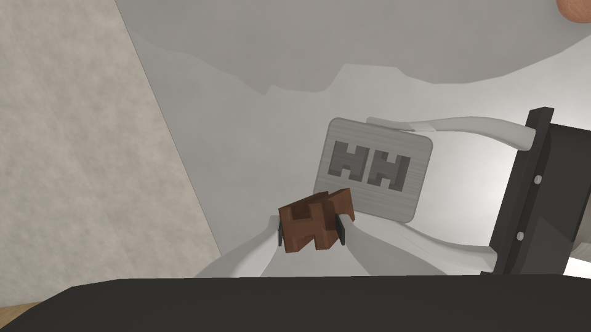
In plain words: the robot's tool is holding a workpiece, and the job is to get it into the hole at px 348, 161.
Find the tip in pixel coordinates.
(337, 205)
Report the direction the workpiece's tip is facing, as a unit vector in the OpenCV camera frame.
[0.32, -0.03, 0.95]
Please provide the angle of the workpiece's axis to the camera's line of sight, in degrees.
14.4 degrees
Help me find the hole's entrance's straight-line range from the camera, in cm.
21.3 cm
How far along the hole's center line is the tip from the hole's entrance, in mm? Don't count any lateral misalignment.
Can't tell exactly from nearly end-on: probably 0 to 16 mm. A side view would settle it.
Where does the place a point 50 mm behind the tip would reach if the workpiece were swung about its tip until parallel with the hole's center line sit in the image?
(334, 227)
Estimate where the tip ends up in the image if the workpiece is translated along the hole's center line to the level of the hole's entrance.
(337, 202)
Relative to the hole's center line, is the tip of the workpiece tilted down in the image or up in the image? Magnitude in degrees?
Down, 3.0 degrees
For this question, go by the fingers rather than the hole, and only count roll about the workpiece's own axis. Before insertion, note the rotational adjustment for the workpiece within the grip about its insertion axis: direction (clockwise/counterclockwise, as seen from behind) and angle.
Clockwise, 9.3°
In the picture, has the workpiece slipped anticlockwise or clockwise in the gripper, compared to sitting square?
anticlockwise
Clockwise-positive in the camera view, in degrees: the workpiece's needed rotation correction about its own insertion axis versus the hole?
23.6°
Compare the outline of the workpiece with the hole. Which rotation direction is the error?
Counterclockwise
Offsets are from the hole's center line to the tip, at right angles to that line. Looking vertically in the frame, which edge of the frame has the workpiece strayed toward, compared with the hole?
The bottom edge
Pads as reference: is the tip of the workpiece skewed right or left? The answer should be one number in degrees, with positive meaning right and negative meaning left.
18.6
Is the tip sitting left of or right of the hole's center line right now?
Left
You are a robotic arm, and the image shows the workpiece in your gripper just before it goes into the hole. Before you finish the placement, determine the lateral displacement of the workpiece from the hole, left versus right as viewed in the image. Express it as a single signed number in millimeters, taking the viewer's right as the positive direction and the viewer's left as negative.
-6.4 mm
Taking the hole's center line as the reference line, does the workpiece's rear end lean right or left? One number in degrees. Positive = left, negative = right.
10.3
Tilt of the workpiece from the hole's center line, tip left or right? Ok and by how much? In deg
Right, 10.3 degrees
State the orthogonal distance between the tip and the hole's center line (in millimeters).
26.7 mm
